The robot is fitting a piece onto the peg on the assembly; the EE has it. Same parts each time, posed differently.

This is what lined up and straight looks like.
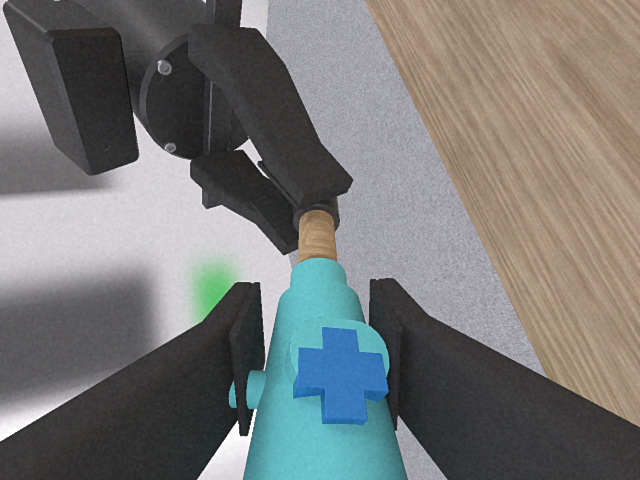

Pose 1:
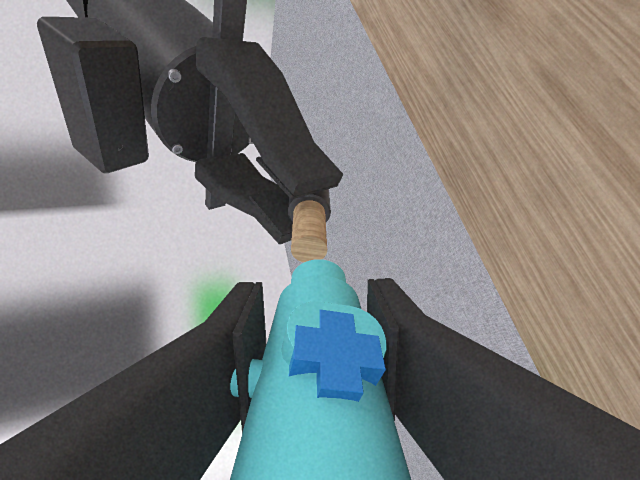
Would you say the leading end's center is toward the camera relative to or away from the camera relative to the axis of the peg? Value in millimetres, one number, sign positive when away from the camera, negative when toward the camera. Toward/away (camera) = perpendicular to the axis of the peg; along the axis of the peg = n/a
0.0
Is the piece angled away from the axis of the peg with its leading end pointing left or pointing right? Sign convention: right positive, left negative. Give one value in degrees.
1

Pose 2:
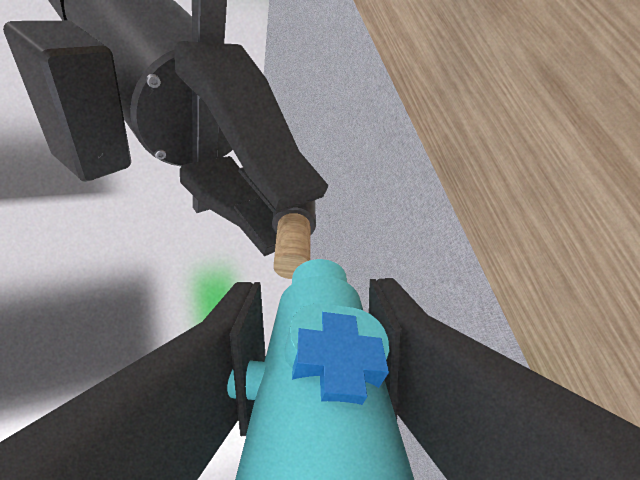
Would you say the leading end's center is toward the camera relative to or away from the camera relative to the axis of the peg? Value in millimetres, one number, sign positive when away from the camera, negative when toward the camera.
-3.8
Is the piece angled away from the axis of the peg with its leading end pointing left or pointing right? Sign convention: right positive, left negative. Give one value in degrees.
1

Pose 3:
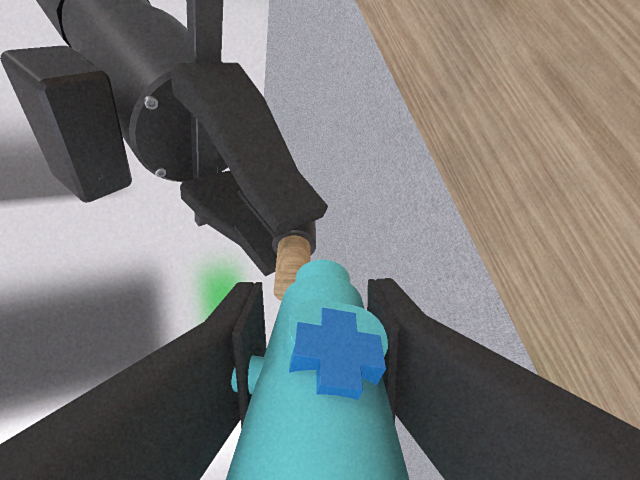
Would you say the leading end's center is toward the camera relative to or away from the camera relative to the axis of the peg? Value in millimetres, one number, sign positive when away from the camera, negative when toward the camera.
-9.1
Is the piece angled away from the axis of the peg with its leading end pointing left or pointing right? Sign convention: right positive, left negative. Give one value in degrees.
3

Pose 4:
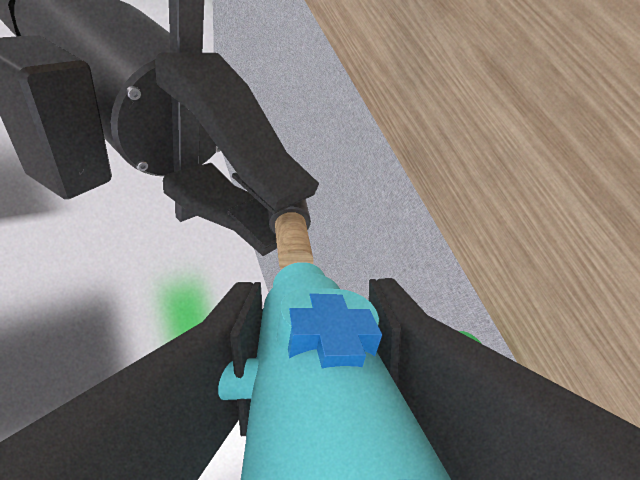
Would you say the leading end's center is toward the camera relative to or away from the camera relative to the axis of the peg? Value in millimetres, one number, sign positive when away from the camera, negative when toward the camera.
-5.1

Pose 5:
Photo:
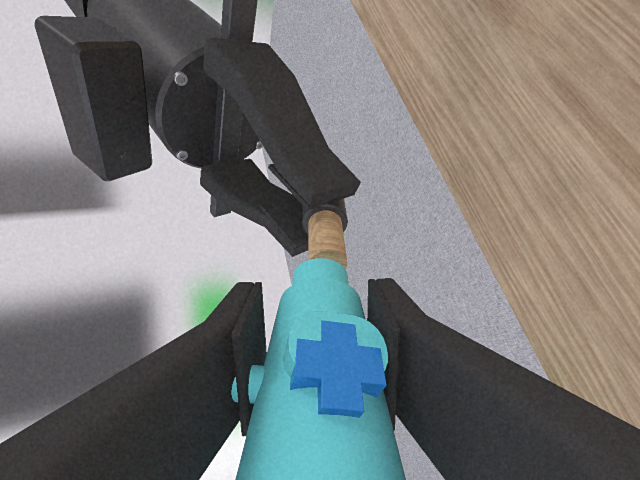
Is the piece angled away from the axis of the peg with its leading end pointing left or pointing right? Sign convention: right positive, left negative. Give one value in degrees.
2

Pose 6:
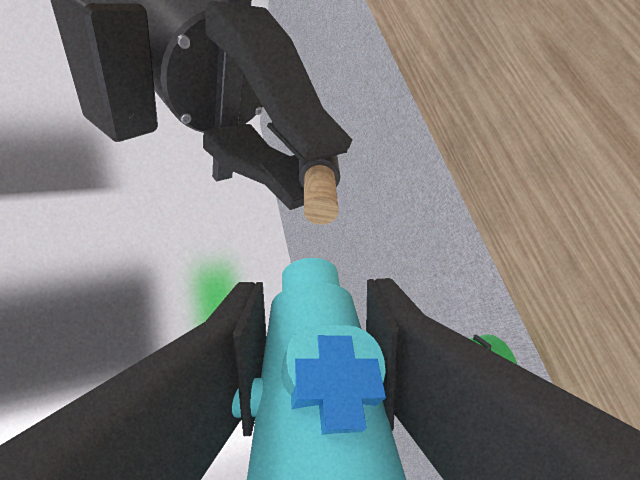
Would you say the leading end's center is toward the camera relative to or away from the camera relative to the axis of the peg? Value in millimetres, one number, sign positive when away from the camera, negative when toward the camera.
2.7
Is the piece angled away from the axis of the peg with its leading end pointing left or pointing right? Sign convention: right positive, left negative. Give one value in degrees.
-3

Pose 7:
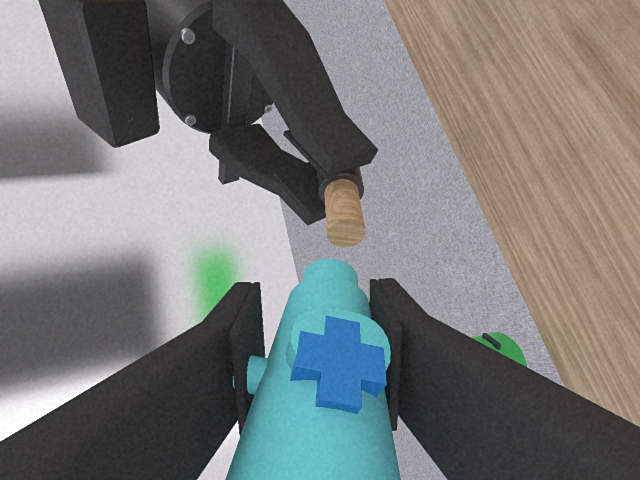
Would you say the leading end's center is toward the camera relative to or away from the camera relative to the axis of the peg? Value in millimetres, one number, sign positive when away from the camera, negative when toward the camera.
5.2
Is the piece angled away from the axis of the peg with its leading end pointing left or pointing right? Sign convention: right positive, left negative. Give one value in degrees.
6
